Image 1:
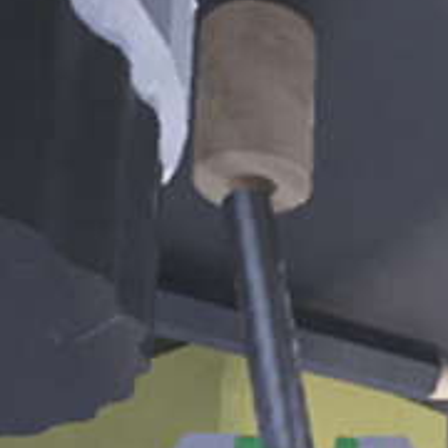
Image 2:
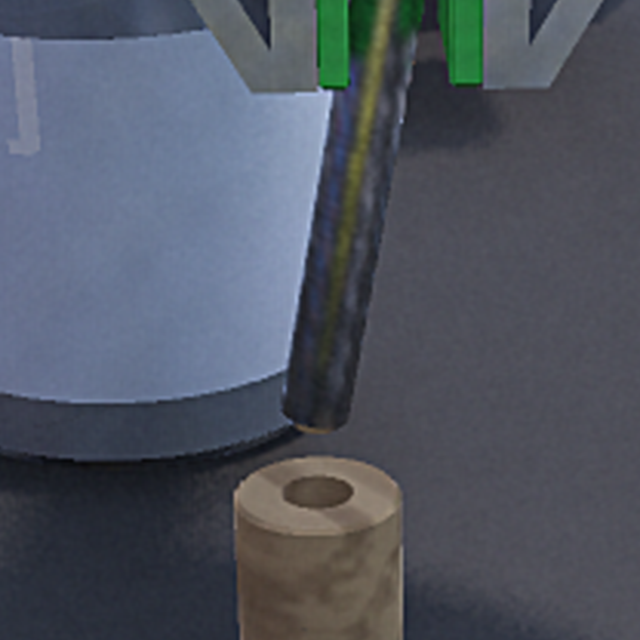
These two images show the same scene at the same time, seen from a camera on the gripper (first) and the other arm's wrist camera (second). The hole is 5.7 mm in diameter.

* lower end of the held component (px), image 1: (245, 193)
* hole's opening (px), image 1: (252, 186)
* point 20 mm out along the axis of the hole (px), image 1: (245, 352)
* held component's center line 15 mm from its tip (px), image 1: (266, 320)
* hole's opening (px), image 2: (317, 492)
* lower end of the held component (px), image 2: (312, 424)
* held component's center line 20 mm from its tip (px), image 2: (354, 182)
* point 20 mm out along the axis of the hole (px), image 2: (310, 249)
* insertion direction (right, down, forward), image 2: [0.00, 0.83, 0.55]
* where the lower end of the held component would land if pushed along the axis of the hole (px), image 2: (313, 465)
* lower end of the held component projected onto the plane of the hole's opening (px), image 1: (246, 164)
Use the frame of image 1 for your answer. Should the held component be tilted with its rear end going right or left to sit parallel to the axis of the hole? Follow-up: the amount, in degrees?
11° left
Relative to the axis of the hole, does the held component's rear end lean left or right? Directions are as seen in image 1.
right
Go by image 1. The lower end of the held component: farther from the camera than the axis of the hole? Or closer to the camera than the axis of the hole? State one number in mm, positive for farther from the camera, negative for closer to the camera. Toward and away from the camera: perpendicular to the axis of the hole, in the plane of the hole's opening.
-4.6
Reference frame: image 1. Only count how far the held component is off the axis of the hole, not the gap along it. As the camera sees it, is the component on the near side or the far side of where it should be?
the near side
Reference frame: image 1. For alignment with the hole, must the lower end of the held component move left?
no
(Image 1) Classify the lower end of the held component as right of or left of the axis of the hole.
left
